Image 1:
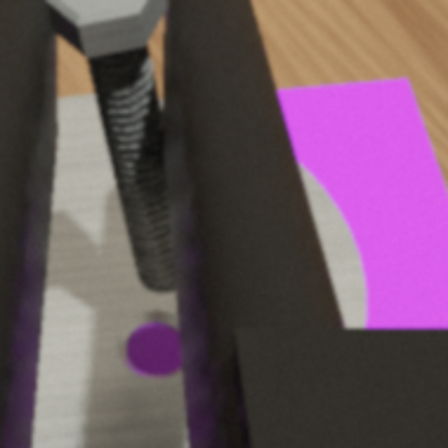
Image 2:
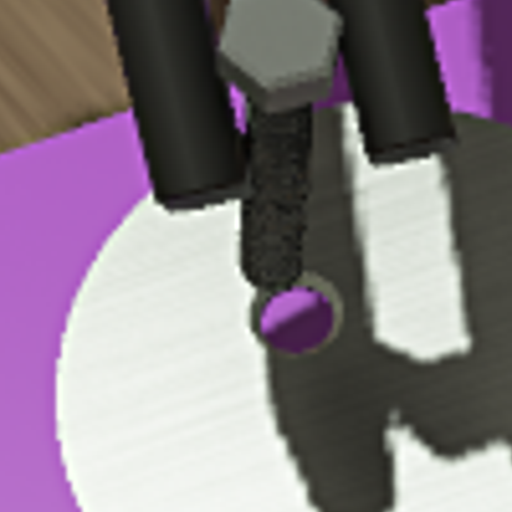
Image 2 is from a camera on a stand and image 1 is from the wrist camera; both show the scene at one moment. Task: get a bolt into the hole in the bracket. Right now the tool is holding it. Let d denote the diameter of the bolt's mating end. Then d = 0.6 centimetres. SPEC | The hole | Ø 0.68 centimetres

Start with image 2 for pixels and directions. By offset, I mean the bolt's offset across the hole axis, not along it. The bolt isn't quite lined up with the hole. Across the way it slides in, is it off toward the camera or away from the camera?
toward
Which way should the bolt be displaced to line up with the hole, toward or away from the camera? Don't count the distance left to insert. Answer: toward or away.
away
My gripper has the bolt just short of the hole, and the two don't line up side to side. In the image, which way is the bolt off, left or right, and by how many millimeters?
Left, 0.8 mm
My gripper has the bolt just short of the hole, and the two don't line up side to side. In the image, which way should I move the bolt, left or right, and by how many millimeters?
Right, 0.8 mm
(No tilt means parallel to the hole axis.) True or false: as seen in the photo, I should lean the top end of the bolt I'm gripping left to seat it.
True
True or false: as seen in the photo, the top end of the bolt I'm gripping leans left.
False
